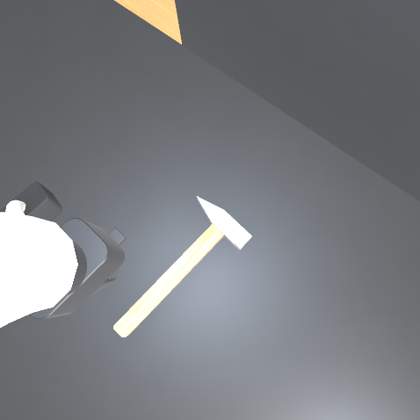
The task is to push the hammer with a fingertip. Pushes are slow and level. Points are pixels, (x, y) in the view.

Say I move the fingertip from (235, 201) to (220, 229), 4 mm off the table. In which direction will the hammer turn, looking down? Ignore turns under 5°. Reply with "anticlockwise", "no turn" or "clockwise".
no turn

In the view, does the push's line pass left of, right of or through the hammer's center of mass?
Through it
